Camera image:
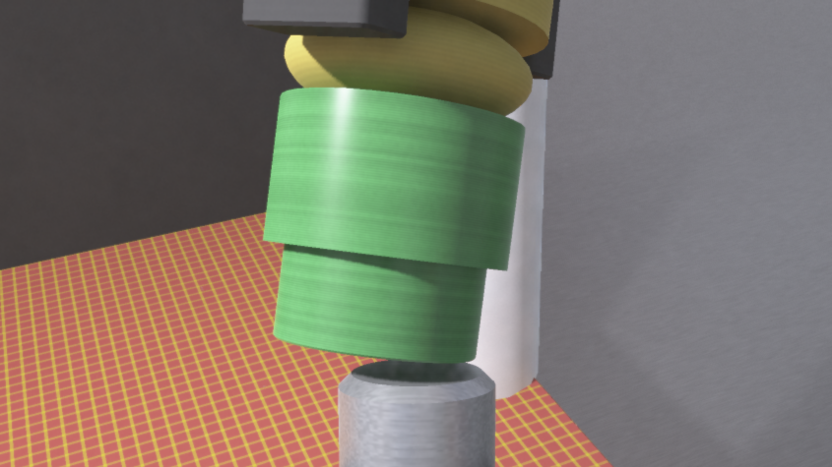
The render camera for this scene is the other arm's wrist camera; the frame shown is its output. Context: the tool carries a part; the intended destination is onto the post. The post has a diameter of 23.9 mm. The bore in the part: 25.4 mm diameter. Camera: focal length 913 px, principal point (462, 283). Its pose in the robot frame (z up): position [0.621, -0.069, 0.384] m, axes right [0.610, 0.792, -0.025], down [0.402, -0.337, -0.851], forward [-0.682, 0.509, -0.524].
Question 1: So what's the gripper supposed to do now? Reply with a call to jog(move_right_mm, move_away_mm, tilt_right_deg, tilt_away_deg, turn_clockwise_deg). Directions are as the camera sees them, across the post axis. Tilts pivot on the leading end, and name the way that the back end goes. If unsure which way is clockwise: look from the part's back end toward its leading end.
jog(6.4, -3.1, -8, -5, 0)

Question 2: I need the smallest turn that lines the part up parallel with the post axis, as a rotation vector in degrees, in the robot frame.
[9, 0, 3]

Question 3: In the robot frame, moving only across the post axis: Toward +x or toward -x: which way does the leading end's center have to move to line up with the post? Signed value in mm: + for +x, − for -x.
+5.9

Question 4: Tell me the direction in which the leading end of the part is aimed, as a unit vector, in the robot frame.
[0.31, -0.42, -0.85]
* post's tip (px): (417, 371)
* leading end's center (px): (375, 346)
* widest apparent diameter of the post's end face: 131 px
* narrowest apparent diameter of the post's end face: 28 px
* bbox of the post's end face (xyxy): [351, 358, 482, 386]
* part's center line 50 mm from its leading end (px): (415, 24)
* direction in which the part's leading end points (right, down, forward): [-0.13, 0.99, 0.02]
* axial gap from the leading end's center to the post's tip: 3.3 mm
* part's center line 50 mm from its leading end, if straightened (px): (371, 14)
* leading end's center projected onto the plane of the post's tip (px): (375, 367)
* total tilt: 9 degrees
